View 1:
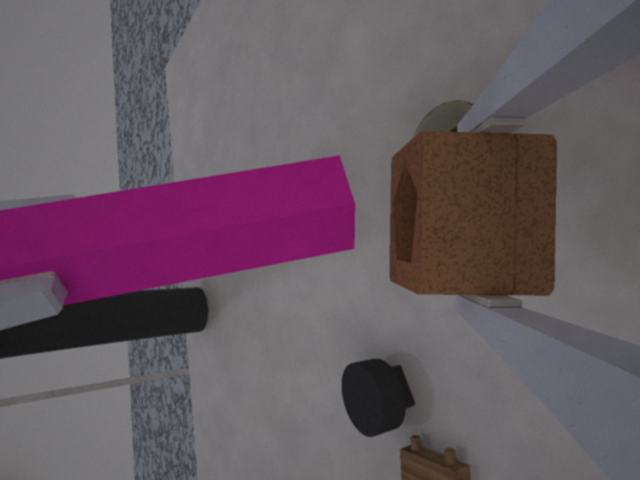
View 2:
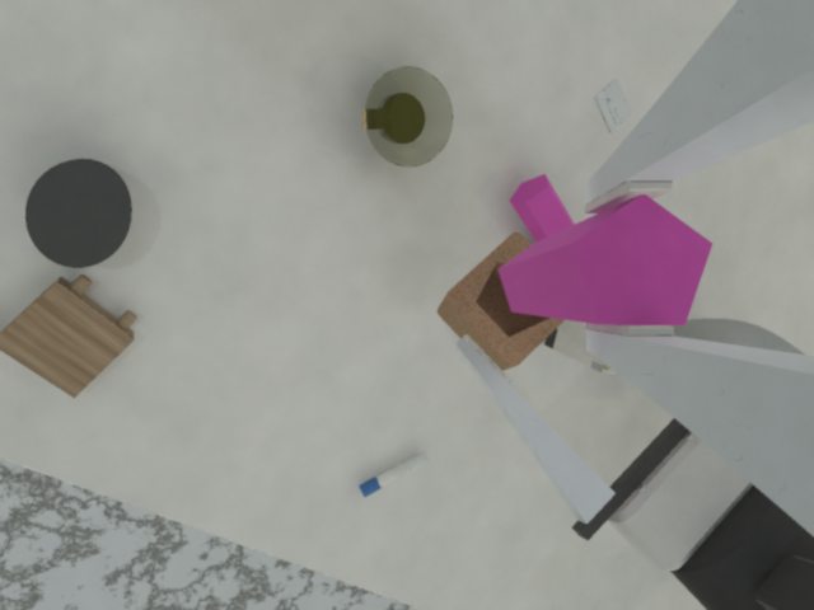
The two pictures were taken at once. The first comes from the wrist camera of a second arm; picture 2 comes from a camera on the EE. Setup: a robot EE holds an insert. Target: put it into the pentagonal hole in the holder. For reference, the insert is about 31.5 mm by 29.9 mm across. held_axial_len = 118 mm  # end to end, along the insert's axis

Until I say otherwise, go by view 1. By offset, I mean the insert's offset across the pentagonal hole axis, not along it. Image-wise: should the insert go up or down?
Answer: Down
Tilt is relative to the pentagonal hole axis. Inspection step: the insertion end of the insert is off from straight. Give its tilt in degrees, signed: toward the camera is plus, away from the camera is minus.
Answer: -6°
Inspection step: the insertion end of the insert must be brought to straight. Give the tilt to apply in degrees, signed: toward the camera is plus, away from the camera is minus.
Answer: 6°
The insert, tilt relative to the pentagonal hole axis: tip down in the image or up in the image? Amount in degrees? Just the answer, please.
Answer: up, 11 degrees
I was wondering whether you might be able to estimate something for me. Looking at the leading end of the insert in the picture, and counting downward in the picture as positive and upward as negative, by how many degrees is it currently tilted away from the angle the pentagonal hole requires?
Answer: -11°
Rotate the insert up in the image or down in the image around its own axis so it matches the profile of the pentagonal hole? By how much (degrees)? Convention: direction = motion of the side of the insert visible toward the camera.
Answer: up, 25 degrees
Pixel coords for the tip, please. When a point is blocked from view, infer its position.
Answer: (344, 202)
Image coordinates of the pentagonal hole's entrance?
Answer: (403, 216)
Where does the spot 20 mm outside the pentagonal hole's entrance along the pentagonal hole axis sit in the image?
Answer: (345, 215)
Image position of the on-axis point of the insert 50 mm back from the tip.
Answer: (196, 228)
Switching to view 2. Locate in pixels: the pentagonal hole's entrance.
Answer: (515, 297)
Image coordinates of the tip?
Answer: (533, 281)
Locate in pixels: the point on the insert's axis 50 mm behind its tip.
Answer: (564, 276)
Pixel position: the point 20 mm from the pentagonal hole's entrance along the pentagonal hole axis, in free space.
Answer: (526, 288)
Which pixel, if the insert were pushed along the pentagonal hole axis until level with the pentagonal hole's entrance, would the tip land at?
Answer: (521, 291)
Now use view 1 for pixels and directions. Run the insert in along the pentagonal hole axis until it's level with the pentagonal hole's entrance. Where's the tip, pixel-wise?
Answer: (403, 203)
